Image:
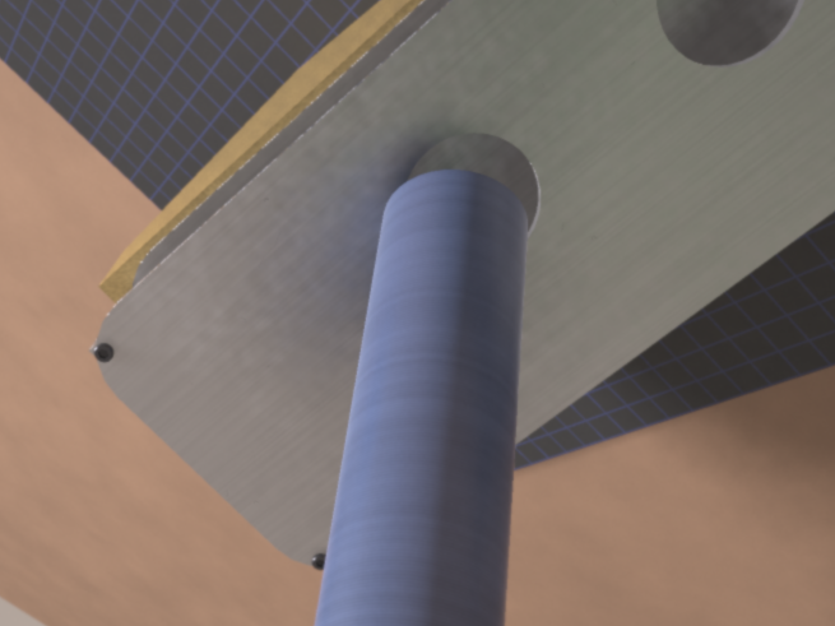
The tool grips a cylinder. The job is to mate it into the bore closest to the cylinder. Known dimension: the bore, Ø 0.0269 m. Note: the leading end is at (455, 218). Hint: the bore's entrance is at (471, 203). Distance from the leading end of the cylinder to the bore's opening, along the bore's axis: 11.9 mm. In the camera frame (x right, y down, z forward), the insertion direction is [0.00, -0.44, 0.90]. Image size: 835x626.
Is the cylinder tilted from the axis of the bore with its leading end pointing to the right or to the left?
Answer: Right
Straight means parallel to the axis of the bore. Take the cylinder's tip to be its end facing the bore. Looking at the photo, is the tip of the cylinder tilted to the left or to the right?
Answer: To the right.
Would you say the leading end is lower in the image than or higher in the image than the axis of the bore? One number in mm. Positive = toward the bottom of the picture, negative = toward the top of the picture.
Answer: -0.1
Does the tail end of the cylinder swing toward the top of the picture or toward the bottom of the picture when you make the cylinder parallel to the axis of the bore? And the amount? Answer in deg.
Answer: 30° up
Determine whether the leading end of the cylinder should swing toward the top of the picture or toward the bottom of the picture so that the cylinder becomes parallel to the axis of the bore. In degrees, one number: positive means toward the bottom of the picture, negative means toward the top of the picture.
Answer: 30
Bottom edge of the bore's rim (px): (468, 270)
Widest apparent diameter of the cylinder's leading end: 122 px
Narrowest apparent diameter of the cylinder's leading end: 90 px
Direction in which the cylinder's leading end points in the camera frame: [0.13, -0.82, 0.55]
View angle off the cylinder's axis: 44°
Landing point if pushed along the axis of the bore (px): (450, 203)
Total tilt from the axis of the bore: 31°
